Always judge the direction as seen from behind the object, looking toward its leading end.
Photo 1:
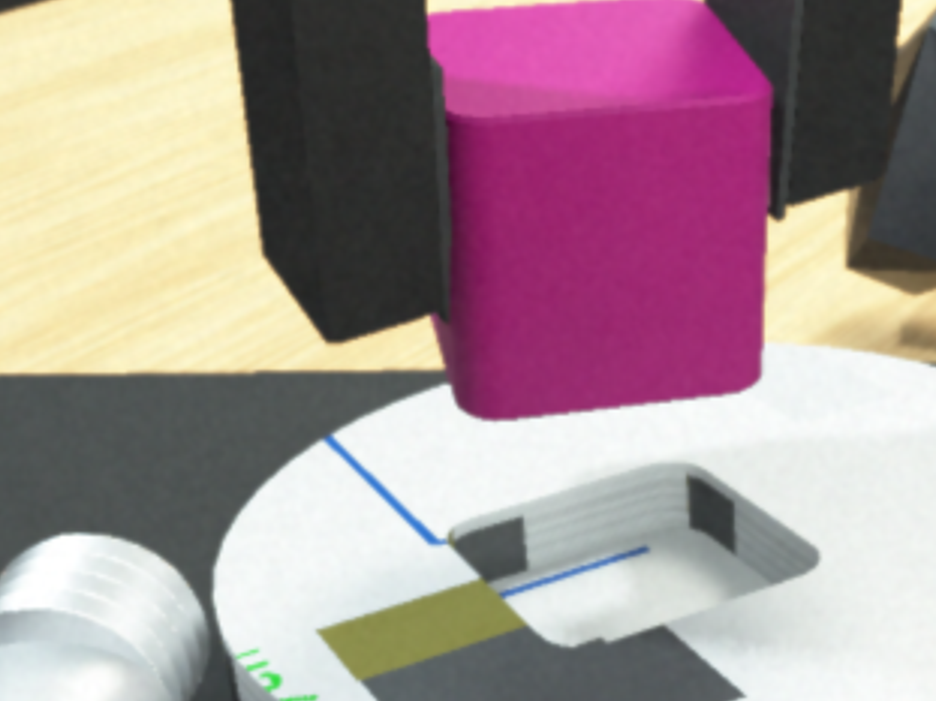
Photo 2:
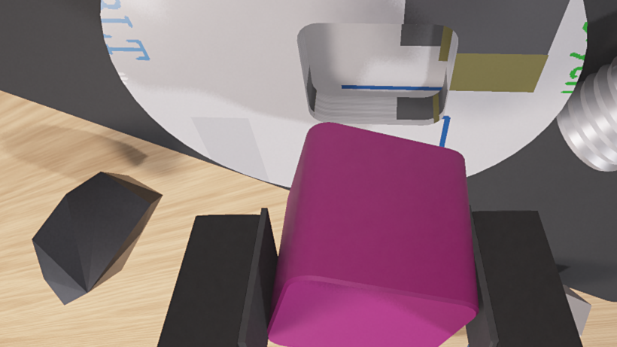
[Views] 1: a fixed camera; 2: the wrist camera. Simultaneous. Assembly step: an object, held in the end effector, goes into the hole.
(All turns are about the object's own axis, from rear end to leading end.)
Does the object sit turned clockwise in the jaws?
yes

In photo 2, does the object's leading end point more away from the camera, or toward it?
away
